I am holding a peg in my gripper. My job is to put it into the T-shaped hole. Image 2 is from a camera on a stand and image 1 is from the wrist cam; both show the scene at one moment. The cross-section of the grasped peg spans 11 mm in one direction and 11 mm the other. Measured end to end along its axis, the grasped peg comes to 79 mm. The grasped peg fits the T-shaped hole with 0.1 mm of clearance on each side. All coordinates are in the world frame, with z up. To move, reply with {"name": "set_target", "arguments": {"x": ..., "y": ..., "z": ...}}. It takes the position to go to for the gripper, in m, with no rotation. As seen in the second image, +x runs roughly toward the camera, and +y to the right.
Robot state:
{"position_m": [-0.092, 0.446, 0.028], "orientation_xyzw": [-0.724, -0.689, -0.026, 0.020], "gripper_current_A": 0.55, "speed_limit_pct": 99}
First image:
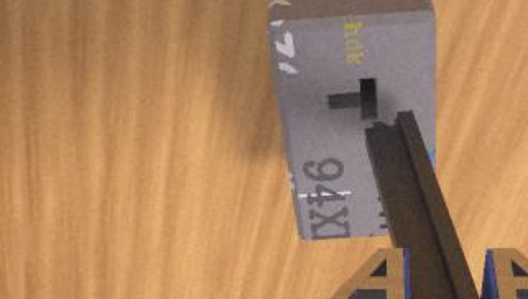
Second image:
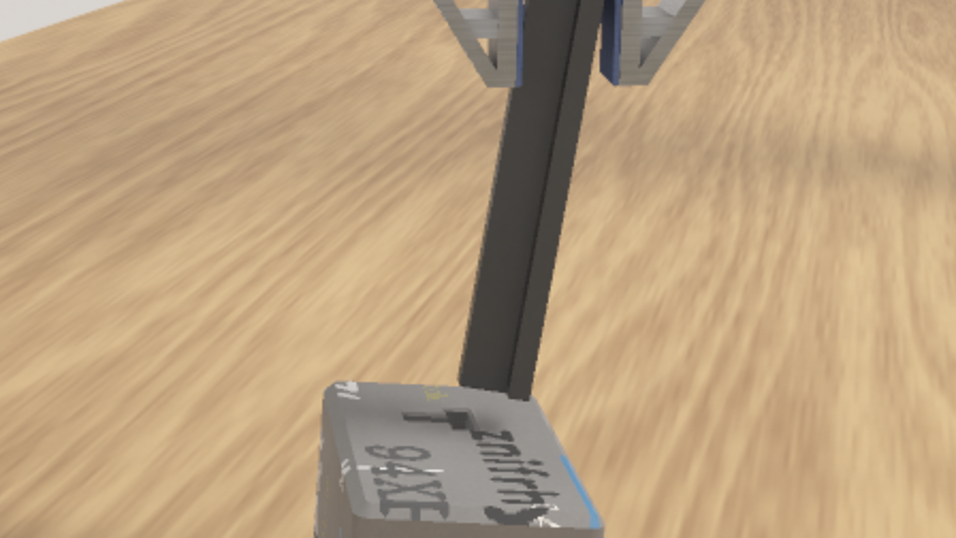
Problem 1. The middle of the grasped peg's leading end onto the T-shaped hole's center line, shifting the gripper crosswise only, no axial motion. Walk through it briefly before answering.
Now at [-0.092, 0.446, 0.028]
Move by [-0.005, -0.007, 0.000]
x: -0.092 - 0.005 = -0.097
y: 0.446 - 0.007 = 0.439
z: 0.028 + 0.000 = 0.028
Final answer: {"name": "set_target", "arguments": {"x": -0.097, "y": 0.439, "z": 0.028}}
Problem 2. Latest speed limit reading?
99%
